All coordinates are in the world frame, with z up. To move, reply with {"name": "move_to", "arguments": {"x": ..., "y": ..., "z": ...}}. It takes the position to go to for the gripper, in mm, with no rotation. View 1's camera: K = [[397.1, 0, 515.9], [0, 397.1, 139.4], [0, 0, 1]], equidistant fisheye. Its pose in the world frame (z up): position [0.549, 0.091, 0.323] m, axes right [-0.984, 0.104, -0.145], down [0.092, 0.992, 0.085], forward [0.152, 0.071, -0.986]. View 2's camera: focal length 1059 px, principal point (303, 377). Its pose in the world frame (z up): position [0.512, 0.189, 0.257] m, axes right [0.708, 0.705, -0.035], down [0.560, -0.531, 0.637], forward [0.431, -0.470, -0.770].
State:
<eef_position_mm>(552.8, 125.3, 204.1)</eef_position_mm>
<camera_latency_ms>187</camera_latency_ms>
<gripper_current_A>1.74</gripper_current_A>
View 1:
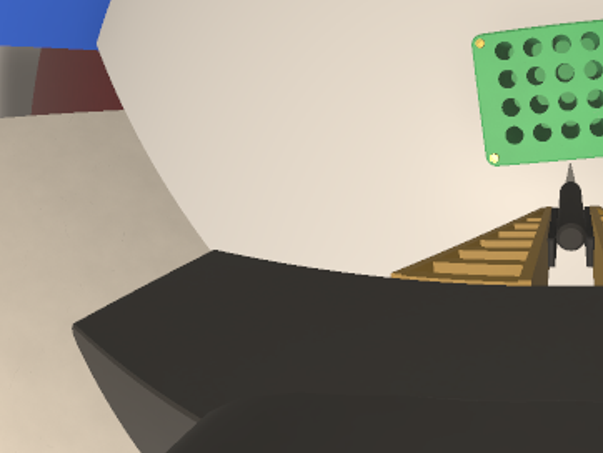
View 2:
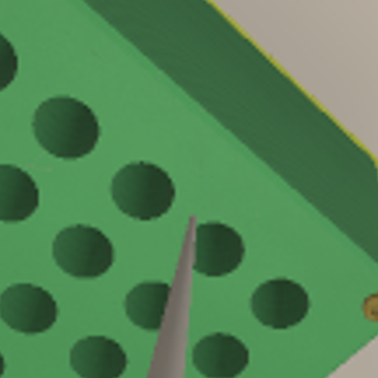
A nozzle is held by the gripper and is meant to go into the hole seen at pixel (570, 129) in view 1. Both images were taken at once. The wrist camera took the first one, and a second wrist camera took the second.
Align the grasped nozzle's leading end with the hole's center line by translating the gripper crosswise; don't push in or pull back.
{"name": "move_to", "arguments": {"x": 551.3, "y": 112.4, "z": 205.4}}
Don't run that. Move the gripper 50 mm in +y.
{"name": "move_to", "arguments": {"x": 552.8, "y": 175.3, "z": 204.1}}
